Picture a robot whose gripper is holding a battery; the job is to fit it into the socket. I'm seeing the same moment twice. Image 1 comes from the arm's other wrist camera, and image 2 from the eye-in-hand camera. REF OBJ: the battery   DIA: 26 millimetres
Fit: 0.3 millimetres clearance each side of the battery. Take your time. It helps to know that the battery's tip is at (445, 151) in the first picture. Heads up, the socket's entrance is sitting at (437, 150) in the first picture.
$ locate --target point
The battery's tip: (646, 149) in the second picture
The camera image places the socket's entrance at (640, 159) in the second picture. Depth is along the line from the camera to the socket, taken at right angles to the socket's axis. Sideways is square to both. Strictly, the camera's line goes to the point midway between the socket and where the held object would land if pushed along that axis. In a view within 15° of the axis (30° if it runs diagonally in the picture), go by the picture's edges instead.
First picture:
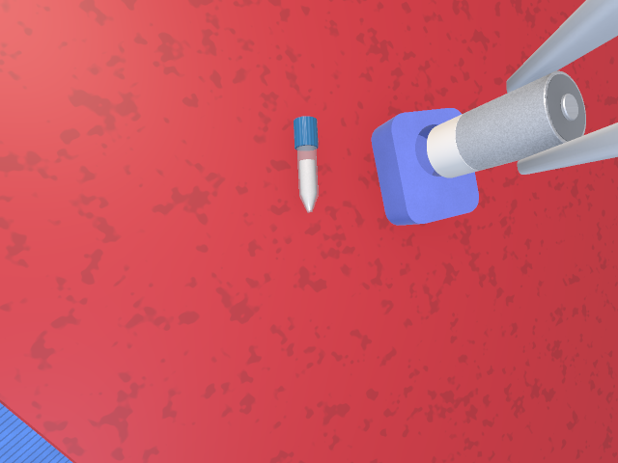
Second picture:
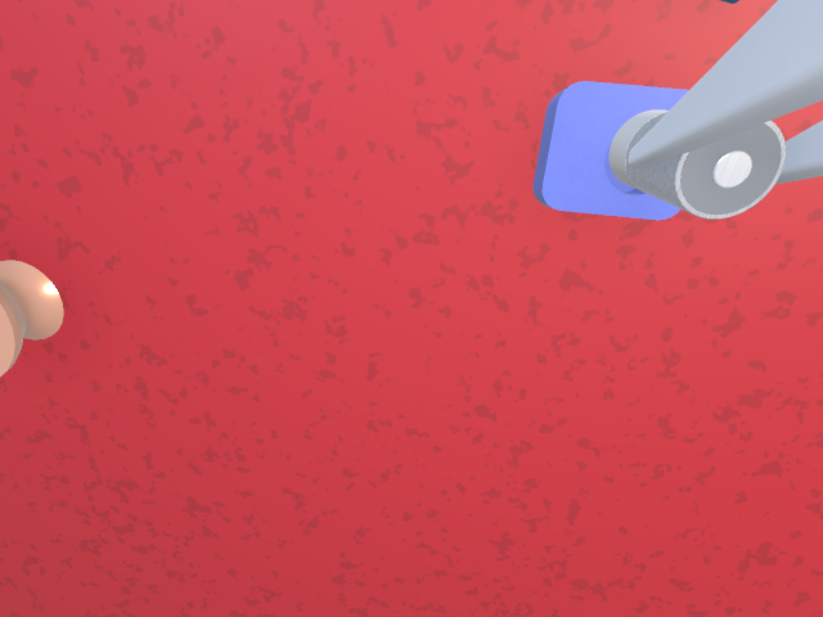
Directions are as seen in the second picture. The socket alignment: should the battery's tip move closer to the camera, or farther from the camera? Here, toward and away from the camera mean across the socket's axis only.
Farther
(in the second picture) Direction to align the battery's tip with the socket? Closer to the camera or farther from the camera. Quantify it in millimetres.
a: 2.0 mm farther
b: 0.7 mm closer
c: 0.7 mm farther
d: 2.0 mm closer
a
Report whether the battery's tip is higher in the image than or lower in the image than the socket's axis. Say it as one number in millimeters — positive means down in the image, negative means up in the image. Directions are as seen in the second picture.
-3.2
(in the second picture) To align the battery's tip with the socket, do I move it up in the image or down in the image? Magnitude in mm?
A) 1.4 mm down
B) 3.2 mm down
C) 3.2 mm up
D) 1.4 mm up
B
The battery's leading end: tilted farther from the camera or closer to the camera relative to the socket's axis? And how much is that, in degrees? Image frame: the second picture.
0°
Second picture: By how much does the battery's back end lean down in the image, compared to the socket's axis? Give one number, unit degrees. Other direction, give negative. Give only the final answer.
8
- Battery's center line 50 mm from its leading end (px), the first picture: (567, 108)
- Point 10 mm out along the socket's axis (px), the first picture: (451, 144)
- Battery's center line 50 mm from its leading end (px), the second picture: (730, 169)
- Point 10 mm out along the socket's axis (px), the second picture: (652, 158)
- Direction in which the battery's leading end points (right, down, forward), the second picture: [0.07, -0.44, 0.90]
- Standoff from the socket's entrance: 8.6 mm
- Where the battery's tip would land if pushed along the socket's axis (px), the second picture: (636, 150)
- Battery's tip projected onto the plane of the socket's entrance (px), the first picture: (433, 156)
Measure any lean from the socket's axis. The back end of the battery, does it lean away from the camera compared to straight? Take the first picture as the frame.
Yes
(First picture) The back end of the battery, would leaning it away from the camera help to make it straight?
No
